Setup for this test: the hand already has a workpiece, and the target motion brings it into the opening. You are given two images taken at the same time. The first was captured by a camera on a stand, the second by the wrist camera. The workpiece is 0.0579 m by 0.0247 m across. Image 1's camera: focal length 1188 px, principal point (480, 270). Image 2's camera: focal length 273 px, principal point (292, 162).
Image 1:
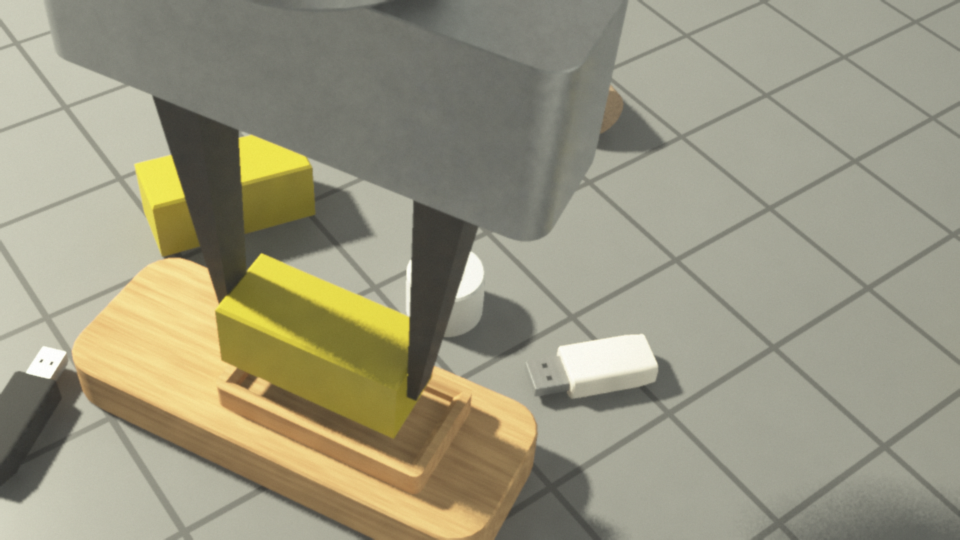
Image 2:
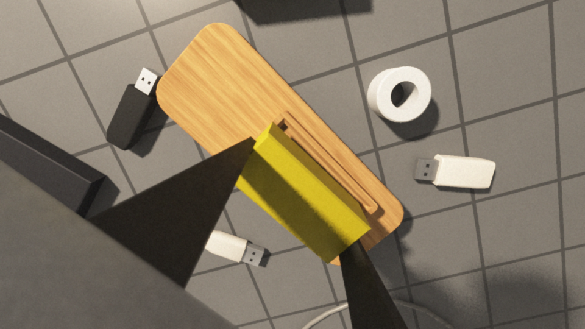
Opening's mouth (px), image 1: (344, 386)
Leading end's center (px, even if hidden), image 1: (327, 370)
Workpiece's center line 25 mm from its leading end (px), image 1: (326, 318)
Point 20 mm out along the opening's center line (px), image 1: (342, 344)
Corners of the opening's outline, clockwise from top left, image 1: (283, 319), (454, 393), (411, 460), (234, 380)
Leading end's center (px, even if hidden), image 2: (299, 180)
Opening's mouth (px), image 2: (307, 184)
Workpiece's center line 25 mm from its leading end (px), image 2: (300, 204)
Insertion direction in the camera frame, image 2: [0.02, -0.28, 0.96]
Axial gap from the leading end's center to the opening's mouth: 5 mm
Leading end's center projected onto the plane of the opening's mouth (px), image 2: (299, 177)
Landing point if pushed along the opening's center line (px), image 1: (327, 380)
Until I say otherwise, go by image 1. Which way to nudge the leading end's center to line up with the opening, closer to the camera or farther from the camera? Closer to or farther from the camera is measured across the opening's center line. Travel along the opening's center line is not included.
Closer
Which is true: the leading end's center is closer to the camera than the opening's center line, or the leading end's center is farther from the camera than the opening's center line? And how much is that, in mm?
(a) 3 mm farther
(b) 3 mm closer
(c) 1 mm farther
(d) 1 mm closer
a
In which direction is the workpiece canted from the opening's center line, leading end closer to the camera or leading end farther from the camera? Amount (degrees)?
Farther, 1.8 deg
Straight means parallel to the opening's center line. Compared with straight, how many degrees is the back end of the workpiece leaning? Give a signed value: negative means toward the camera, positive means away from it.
-1.8°
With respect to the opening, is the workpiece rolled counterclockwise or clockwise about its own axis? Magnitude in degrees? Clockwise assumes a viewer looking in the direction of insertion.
Counterclockwise, 1.1 deg
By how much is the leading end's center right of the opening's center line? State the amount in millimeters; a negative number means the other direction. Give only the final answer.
-5
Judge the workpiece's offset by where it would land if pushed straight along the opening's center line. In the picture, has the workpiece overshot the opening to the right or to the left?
It has overshot to the left.
